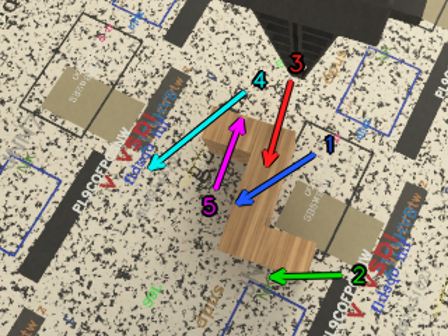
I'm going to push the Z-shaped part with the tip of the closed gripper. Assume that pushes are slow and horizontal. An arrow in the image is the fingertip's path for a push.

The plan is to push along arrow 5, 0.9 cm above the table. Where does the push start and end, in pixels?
From [215, 188] to [241, 120]

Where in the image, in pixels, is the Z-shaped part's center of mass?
[259, 194]

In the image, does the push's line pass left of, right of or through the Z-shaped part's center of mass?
Left of it

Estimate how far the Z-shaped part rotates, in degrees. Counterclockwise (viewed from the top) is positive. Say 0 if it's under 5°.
-16
